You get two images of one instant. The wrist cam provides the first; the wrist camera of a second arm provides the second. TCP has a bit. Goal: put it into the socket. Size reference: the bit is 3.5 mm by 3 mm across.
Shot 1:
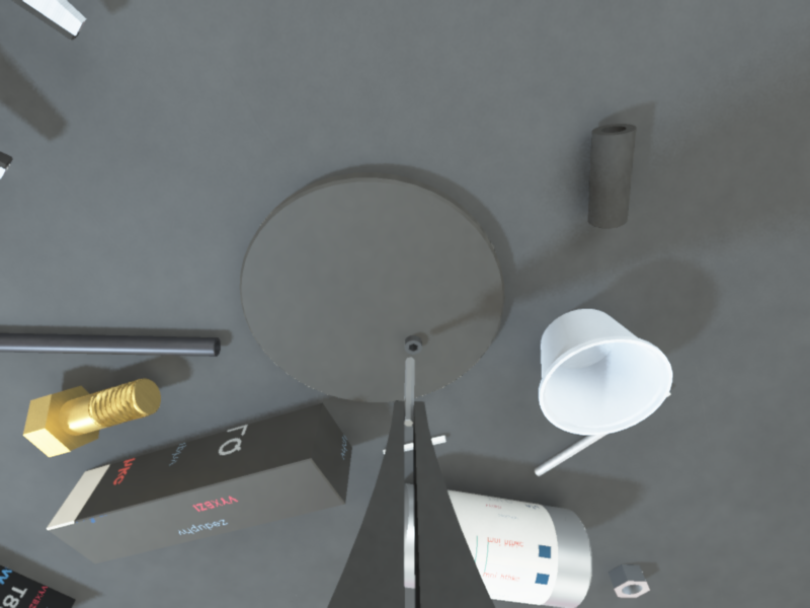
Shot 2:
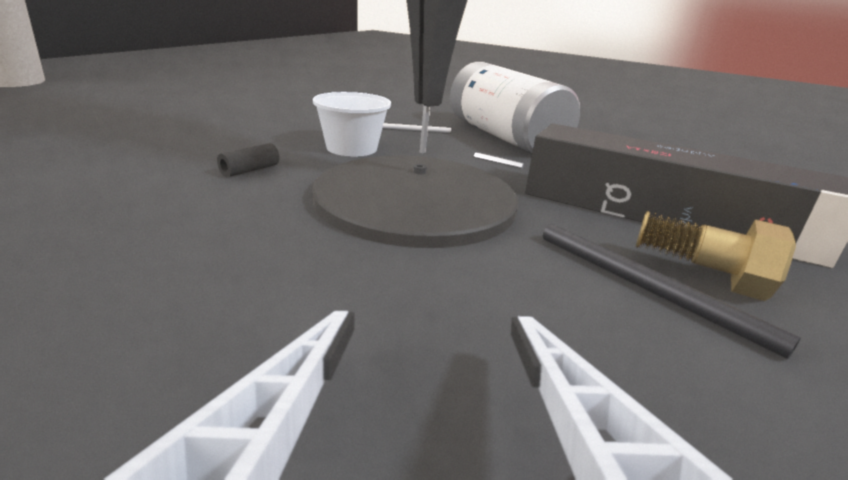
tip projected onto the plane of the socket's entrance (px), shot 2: (421, 166)
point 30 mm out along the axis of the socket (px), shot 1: (414, 402)
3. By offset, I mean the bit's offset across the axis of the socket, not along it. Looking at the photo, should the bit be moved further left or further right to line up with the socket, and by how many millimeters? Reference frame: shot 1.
Further right, 1 mm
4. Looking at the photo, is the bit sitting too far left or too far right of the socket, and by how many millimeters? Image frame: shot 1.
Too far left, 1 mm
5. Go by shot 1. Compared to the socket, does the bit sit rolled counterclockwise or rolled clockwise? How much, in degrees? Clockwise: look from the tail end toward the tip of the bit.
Hard to tell from this view: somewhere between 27 degrees clockwise and 8 degrees counterclockwise. I'd look again from closer, or from another side.
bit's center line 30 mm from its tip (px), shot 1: (408, 419)
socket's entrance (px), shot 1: (413, 347)
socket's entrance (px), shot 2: (420, 166)
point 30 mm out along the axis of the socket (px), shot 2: (424, 108)
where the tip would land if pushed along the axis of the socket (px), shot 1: (409, 347)
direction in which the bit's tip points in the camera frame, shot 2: [-0.08, 0.87, 0.49]
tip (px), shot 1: (410, 360)
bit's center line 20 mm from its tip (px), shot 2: (426, 114)
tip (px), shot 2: (422, 152)
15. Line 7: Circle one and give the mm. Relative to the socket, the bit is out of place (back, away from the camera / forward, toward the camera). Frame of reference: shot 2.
Forward, toward the camera, 1 mm
